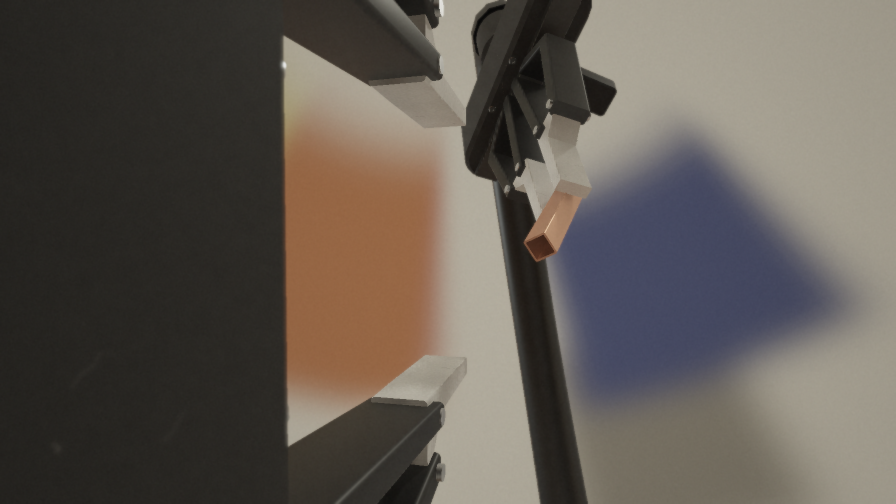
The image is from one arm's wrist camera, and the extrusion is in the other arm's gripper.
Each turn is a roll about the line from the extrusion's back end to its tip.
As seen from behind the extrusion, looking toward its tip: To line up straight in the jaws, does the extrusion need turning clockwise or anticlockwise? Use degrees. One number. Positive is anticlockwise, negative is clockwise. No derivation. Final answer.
-31

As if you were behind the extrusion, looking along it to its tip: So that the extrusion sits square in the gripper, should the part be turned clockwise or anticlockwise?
clockwise

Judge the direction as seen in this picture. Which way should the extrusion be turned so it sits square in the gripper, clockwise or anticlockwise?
anticlockwise
